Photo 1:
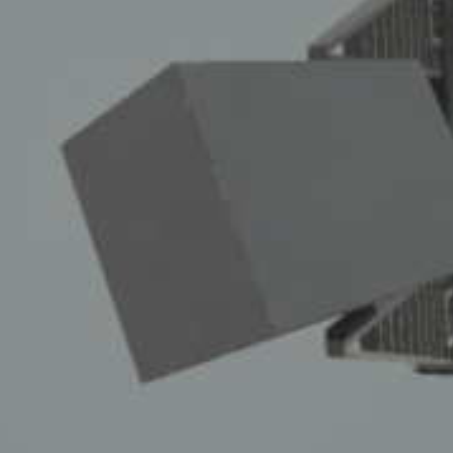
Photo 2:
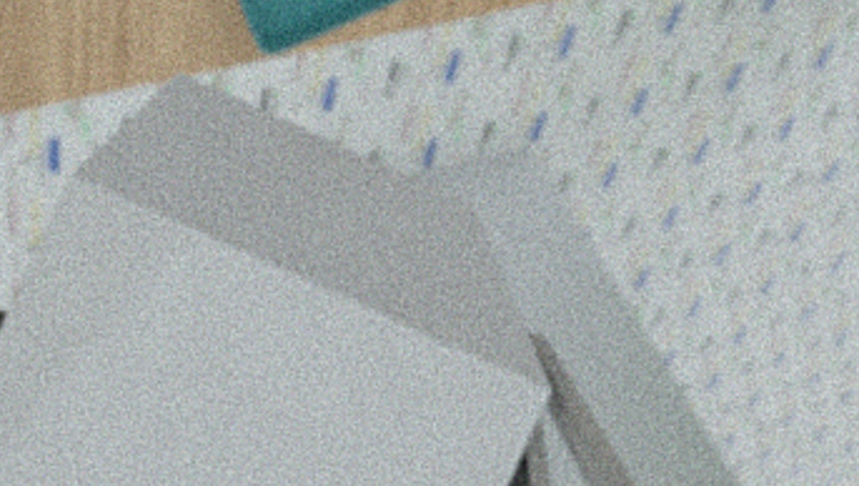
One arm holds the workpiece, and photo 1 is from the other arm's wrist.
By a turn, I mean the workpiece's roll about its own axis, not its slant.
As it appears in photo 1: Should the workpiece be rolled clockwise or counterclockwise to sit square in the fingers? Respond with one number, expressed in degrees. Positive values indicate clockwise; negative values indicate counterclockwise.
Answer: 22
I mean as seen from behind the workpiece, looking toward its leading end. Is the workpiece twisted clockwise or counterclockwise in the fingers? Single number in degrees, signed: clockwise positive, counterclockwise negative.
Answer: 22
